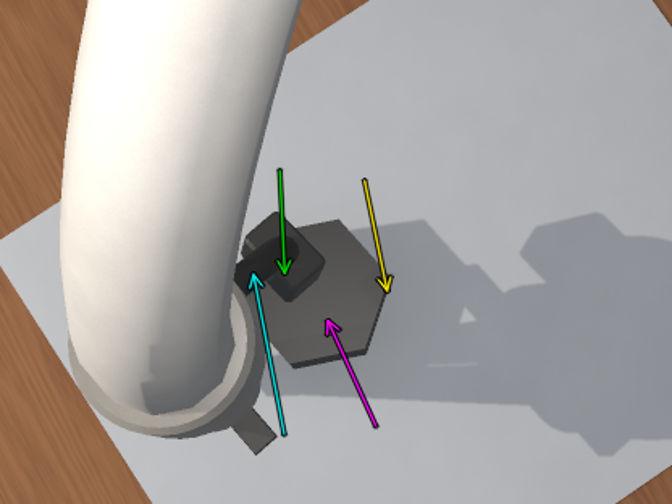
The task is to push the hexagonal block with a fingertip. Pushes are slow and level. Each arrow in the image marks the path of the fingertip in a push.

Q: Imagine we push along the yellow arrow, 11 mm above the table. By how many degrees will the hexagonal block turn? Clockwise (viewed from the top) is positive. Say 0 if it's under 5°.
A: 17
